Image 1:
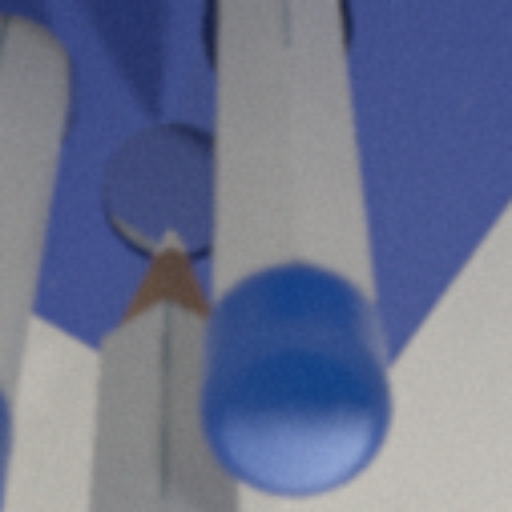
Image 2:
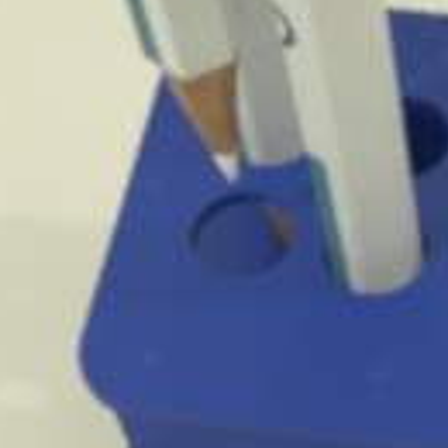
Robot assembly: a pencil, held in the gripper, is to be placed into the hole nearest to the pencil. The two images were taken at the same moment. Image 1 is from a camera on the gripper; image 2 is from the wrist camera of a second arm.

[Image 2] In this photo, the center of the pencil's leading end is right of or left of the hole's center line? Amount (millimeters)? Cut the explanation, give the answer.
0.7 mm right
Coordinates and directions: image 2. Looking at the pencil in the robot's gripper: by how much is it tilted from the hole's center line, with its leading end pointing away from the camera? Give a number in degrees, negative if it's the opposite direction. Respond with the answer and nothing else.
1
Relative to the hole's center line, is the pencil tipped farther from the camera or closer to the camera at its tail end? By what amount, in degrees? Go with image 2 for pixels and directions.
1° closer
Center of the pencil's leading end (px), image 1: (171, 237)
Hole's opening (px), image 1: (173, 195)
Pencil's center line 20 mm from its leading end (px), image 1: (169, 362)
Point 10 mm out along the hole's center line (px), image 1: (170, 248)
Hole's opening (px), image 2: (242, 234)
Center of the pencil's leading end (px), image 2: (233, 177)
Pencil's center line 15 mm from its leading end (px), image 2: (206, 82)
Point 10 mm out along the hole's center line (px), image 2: (226, 176)
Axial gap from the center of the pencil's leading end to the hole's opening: 9.6 mm
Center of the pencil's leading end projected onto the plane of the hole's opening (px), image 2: (249, 232)
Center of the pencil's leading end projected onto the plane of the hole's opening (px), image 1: (174, 186)
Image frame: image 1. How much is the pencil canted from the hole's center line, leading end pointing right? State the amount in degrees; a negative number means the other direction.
-1
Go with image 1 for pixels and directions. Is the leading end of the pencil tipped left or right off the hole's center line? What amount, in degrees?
1° left
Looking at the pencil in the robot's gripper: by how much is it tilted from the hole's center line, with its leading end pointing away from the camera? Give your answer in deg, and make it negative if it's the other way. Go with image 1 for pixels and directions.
0
